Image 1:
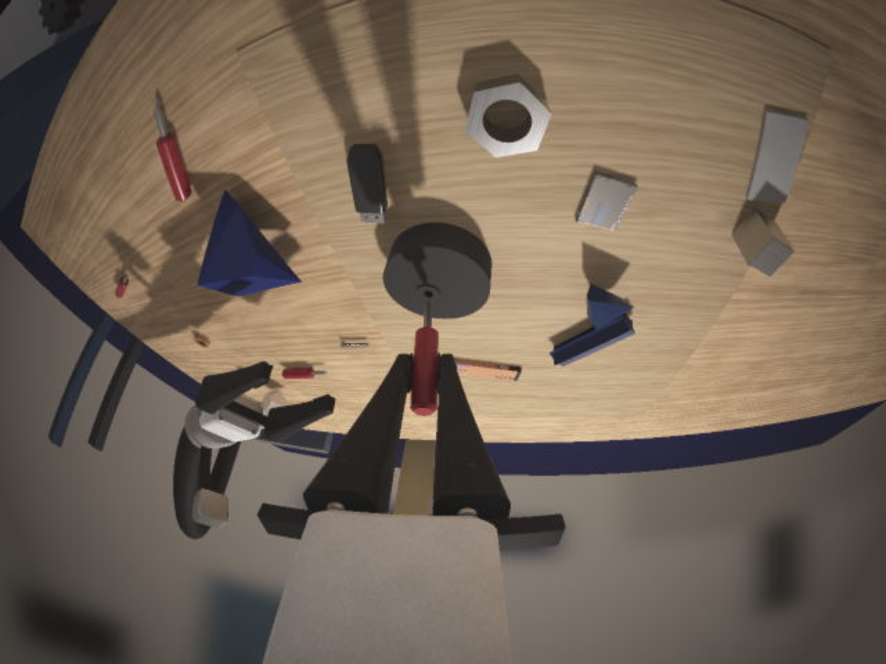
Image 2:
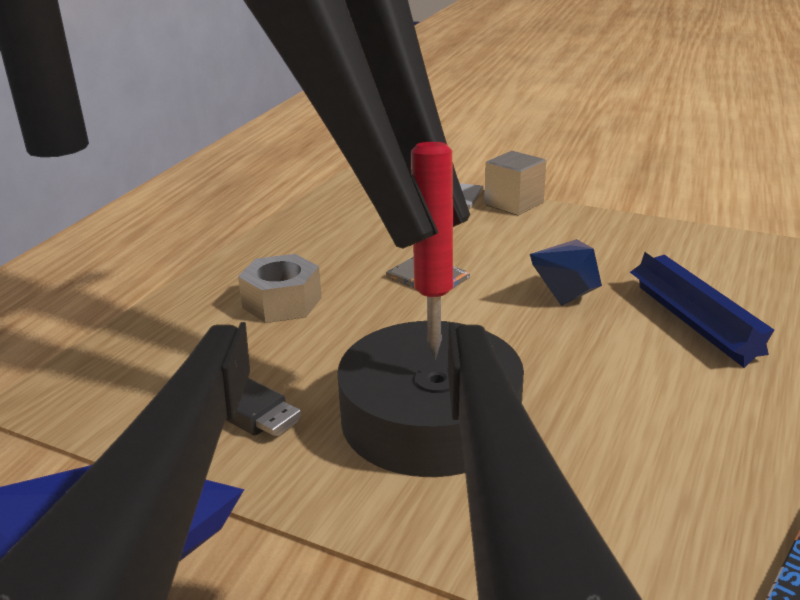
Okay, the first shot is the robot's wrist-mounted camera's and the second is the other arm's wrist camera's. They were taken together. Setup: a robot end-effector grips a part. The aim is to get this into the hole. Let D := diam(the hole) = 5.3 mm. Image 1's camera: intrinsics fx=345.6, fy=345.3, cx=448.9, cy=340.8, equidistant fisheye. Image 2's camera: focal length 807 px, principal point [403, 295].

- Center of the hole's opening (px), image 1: [428, 294]
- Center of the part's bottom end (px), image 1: [428, 299]
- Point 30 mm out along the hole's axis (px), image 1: [419, 334]
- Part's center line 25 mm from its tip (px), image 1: [427, 331]
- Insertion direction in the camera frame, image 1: [0.12, -0.84, 0.53]
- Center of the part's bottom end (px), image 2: [434, 359]
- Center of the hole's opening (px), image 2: [437, 377]
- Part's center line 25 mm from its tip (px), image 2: [433, 291]
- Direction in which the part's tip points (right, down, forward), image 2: [0.03, 0.94, 0.35]
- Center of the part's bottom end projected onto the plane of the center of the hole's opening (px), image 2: [434, 373]
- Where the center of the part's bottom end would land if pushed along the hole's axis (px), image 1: [430, 292]
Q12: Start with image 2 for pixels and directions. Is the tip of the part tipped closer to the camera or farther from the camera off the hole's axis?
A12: Closer
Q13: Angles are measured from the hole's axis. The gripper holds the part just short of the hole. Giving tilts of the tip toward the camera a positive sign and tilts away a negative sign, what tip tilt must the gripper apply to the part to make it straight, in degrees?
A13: -9°
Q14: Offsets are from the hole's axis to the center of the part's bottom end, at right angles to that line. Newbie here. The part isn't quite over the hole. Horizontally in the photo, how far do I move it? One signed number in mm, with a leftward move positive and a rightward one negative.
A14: -1 mm
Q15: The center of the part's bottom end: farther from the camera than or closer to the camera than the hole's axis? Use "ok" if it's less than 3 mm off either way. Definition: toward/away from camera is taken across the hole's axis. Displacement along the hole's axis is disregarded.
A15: ok
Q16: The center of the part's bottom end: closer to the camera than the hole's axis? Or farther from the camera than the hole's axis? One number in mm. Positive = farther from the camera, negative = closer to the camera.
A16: 2
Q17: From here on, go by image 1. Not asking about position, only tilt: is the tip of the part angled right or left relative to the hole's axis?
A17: Left
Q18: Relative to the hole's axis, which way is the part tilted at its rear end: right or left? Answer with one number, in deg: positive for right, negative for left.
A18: 6
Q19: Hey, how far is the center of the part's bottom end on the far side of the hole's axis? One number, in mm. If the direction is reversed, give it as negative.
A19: -2
